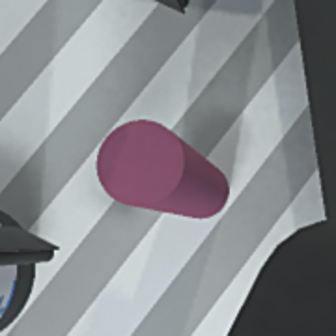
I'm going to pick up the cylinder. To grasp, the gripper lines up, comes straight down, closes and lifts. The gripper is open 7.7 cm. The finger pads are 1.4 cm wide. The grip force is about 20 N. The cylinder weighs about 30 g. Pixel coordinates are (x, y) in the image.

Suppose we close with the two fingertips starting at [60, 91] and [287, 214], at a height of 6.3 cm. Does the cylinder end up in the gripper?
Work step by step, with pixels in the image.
Way in: clear.
The fingers overlap it by 2.2 cm from their tips.
Width at the pads: 2.1 cm
Once gripped, the pads press on it head-on.
Weight: about 30 g
Center of mass: [177, 179], 0.7 cm horizontally from the middle of where it's gripped
The pads can hold that.
Answer: Yes
